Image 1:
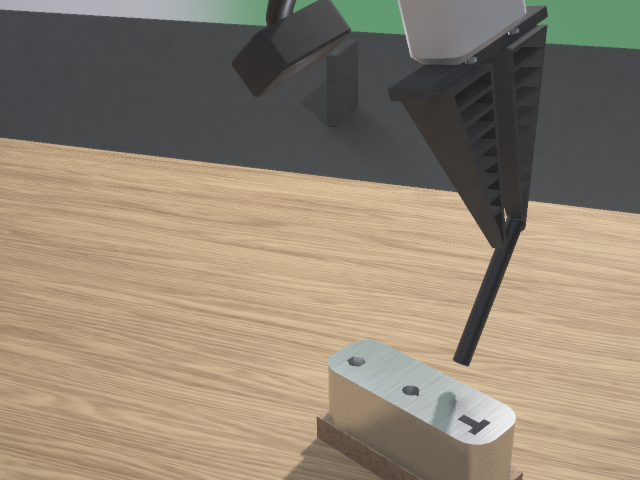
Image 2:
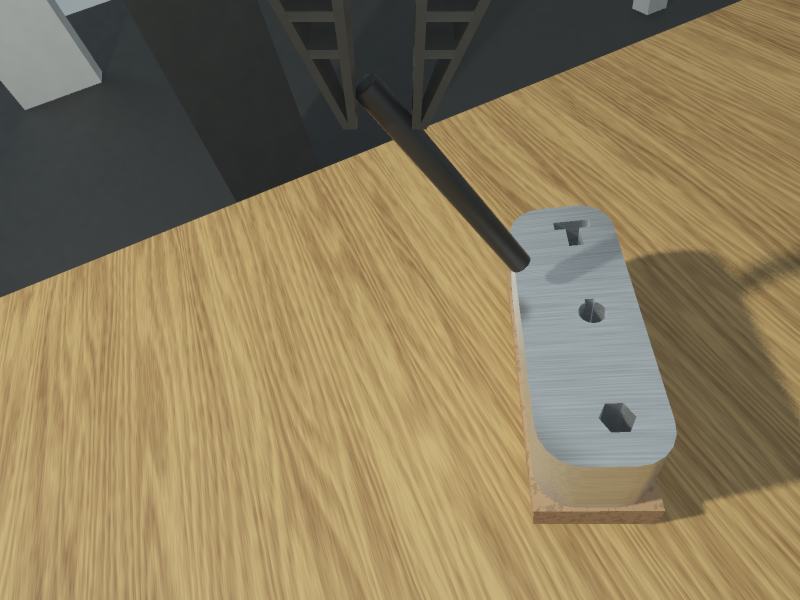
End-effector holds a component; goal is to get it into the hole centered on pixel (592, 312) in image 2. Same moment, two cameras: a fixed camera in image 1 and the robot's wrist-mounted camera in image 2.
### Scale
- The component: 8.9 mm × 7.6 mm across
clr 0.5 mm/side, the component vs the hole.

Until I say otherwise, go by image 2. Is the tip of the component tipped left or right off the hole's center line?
Right
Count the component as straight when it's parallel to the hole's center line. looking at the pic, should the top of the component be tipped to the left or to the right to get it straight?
right
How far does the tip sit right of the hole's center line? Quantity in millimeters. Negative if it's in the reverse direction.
-23.8
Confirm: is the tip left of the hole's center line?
Yes
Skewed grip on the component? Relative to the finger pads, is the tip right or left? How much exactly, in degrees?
Right, 39°
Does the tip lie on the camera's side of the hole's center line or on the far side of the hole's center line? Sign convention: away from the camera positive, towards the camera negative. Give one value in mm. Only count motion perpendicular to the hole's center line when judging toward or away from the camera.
8.7
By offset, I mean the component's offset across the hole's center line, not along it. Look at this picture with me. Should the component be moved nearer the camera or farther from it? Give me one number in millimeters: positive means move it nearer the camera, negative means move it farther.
+8.7 mm
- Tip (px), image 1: (459, 362)
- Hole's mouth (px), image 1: (410, 390)
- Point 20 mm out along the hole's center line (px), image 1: (411, 357)
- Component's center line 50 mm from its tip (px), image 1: (495, 269)
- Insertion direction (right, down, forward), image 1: [0.02, 0.90, 0.44]
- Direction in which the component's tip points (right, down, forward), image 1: [-0.34, 0.94, 0.10]
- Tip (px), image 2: (520, 263)
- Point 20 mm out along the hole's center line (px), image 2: (599, 271)
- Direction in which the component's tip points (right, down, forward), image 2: [0.63, 0.53, 0.57]
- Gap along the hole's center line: 12.1 mm
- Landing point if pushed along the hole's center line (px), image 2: (520, 286)
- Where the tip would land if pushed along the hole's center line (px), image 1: (458, 382)
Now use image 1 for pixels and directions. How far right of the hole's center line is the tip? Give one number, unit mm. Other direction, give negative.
23.5
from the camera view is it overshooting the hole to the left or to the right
to the right
